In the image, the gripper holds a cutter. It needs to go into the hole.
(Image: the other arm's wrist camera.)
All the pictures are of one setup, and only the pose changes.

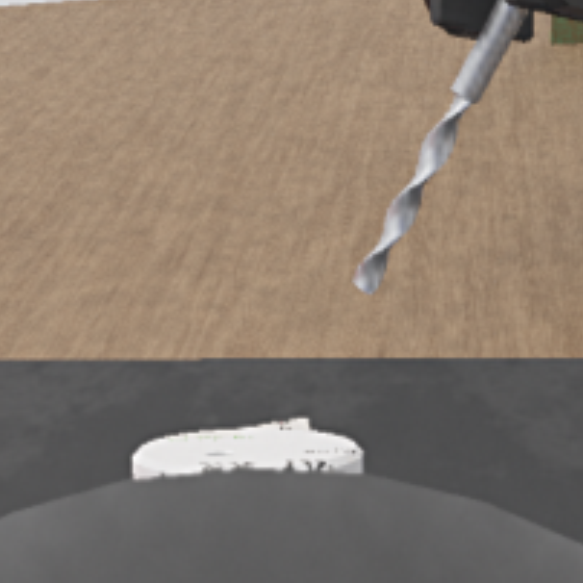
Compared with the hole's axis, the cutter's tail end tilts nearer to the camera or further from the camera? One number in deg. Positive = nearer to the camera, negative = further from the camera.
19.5
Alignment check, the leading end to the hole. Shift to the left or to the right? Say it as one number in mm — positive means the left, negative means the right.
24.2
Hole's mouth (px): (218, 452)

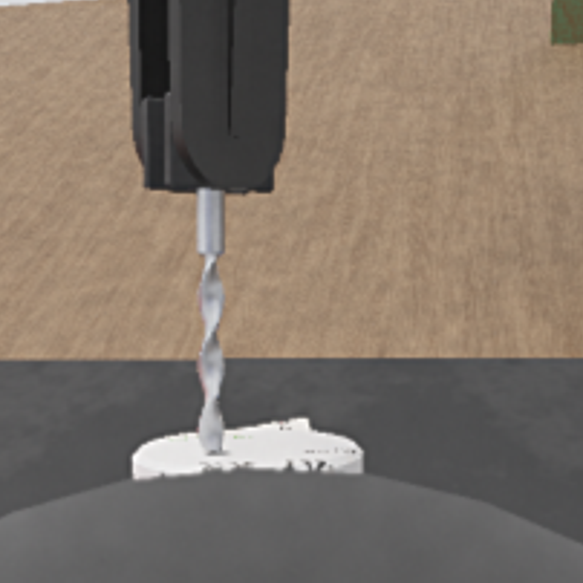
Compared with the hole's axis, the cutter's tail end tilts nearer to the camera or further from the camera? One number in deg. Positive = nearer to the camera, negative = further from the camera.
-0.5
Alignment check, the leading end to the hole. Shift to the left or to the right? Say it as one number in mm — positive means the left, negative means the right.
-1.2
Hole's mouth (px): (218, 452)

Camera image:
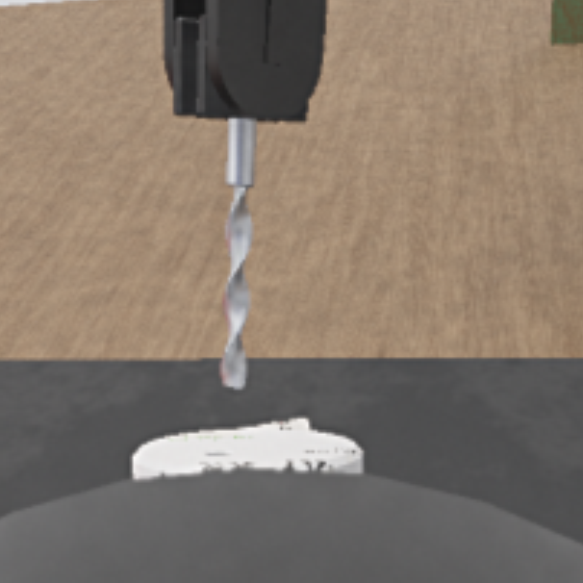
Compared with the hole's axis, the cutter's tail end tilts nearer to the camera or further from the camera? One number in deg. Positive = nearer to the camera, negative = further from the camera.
5.3
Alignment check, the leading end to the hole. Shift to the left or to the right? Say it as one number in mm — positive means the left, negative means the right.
2.8
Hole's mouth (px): (218, 452)

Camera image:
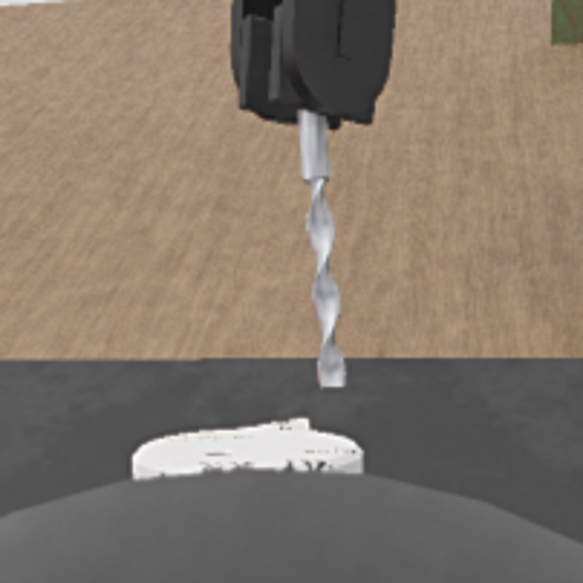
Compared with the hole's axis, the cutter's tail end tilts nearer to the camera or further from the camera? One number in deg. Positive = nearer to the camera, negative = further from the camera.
-6.4
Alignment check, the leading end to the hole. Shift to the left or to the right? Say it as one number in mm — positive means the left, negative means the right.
19.0
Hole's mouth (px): (218, 452)

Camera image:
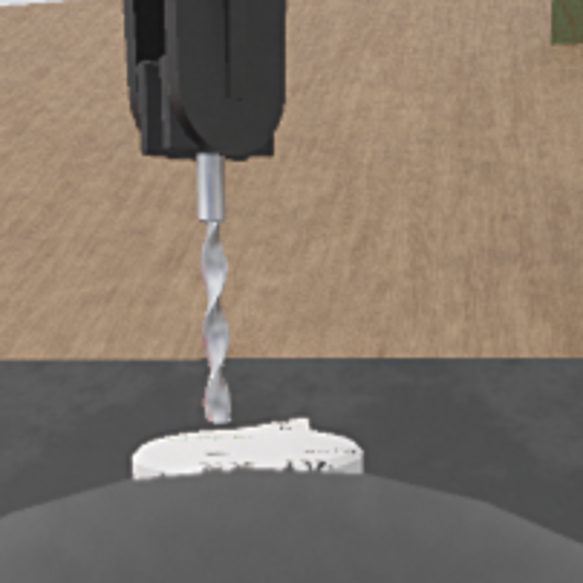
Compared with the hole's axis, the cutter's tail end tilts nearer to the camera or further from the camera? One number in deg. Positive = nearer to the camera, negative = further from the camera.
0.0
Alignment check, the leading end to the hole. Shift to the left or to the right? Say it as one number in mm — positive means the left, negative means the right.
0.0
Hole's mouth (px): (218, 452)

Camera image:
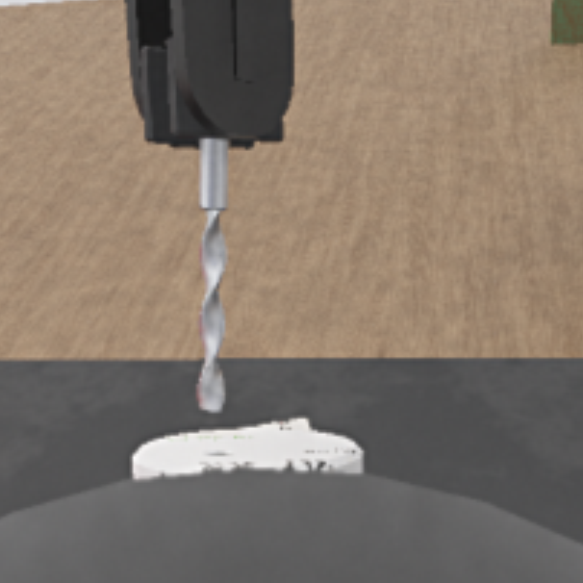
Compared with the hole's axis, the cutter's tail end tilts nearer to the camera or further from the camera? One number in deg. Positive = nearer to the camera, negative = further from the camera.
3.4
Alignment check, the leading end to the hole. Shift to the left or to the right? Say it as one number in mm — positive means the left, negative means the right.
-1.1
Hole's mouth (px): (218, 452)

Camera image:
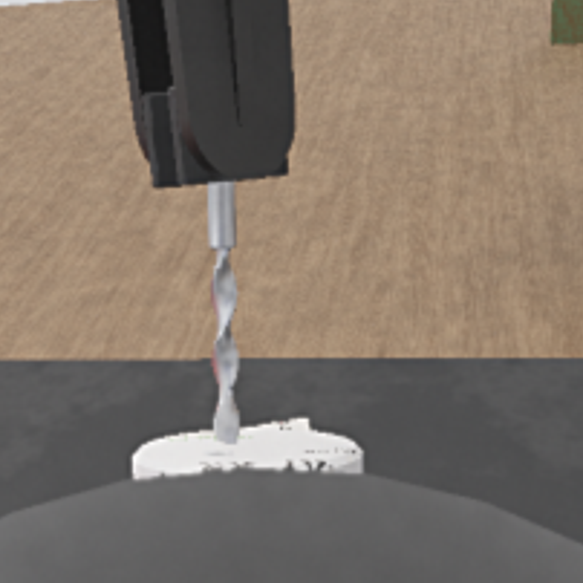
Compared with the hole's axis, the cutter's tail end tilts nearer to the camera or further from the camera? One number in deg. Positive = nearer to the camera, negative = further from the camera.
6.2
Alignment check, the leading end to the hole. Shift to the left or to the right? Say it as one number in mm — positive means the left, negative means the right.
1.5
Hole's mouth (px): (218, 452)

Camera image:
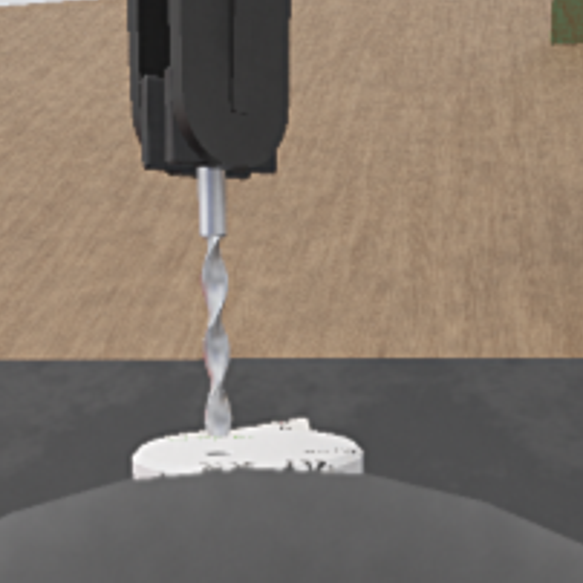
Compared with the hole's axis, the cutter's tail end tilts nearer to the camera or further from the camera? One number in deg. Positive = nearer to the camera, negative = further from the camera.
0.0
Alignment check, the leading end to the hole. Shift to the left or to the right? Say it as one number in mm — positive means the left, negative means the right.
0.1
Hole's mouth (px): (218, 452)
